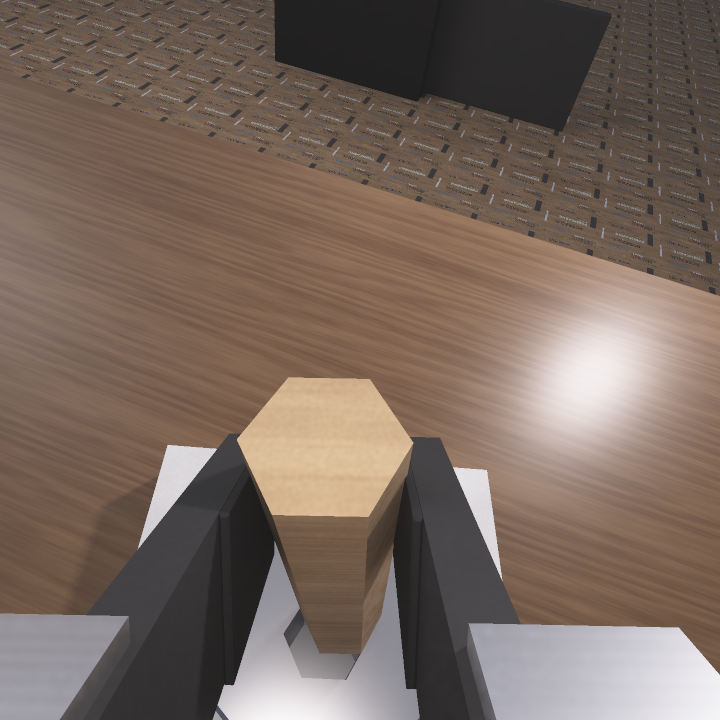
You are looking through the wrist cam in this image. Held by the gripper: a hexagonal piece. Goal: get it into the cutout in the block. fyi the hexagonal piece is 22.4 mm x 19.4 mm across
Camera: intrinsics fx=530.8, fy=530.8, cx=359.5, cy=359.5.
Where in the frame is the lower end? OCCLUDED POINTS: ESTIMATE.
(341, 614)
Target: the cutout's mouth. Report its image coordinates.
(326, 635)
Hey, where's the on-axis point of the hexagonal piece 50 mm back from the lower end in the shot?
(336, 563)
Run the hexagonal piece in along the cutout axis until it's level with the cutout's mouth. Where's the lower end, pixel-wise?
(340, 618)
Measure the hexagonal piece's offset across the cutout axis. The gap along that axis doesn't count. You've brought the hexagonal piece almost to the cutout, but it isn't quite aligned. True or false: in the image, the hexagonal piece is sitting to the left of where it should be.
False
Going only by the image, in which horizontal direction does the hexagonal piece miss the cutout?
Rightward
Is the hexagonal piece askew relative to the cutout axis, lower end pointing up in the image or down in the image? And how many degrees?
up, 2 degrees
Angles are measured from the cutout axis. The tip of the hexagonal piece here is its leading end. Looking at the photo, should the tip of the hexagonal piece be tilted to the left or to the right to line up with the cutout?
To the left.
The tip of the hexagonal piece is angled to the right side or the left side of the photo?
It is angled to the right side.
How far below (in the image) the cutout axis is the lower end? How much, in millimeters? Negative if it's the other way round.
-5
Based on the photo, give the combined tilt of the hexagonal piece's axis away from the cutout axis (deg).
7 degrees
